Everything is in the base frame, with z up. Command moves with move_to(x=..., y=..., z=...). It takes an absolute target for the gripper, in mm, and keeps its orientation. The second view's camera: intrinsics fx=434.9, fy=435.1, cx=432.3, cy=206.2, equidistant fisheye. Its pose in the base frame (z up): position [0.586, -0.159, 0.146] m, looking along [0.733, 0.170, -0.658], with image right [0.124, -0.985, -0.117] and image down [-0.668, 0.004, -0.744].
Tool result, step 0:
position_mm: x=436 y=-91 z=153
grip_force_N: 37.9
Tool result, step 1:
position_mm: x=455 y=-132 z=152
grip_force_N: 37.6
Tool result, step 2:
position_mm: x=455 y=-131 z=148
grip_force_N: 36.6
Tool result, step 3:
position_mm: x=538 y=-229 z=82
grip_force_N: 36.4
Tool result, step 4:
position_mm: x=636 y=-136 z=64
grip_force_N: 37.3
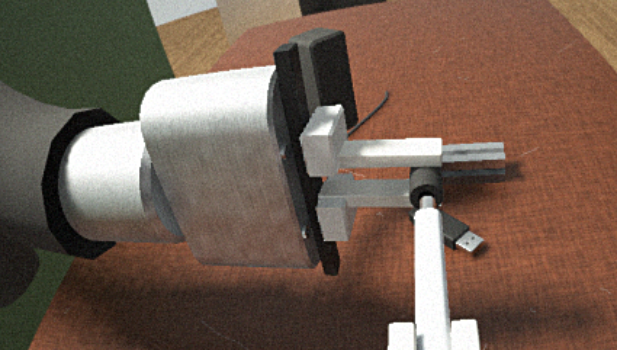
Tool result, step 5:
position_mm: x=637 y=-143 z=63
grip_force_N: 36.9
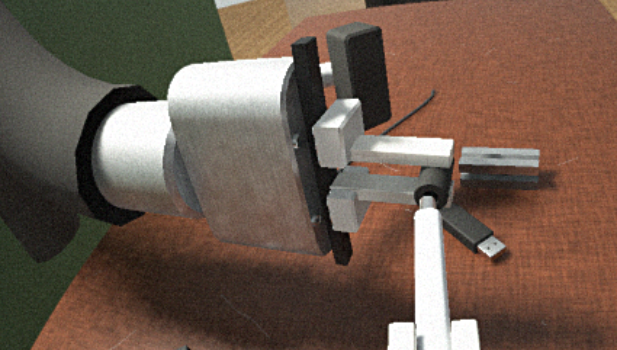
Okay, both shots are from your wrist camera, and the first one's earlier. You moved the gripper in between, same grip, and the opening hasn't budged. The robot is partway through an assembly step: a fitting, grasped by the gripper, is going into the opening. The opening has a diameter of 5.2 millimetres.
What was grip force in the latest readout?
36.9 N
